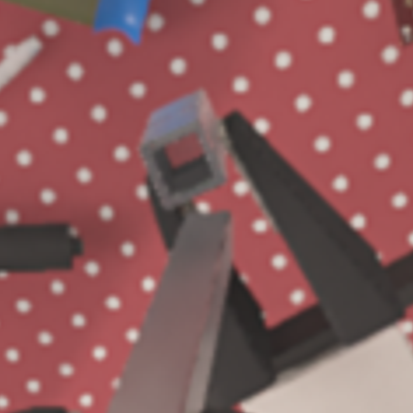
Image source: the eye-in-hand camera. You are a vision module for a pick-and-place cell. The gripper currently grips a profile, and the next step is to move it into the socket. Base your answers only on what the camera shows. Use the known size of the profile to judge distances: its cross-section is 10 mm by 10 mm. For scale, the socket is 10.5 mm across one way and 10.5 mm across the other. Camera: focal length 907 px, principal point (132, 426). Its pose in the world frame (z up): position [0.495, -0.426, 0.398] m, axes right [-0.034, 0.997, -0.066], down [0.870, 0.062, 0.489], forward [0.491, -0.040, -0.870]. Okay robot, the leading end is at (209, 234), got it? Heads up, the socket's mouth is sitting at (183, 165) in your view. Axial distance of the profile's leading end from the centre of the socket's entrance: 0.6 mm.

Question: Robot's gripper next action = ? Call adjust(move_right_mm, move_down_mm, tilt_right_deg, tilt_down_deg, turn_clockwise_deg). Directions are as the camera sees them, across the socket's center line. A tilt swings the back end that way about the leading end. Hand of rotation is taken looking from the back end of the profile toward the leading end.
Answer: adjust(-6.2, -14.5, 4, 0, -20)

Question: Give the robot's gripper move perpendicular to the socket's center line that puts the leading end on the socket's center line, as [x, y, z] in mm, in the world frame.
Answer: [-14.3, -6.7, -0.4]

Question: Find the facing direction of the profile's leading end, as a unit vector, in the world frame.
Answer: [0.02, 0.09, -1.00]

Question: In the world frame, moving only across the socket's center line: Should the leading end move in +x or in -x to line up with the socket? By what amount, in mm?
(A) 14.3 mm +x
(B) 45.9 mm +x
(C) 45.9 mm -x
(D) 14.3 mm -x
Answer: D

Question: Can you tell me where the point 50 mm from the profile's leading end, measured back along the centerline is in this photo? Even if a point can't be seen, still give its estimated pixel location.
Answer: (186, 314)

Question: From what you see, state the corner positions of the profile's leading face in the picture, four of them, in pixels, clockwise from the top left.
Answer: (185, 212), (231, 210), (233, 255), (188, 257)

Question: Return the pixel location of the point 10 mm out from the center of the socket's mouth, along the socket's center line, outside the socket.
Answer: (181, 176)

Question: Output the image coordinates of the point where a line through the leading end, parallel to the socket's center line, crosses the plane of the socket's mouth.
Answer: (209, 233)
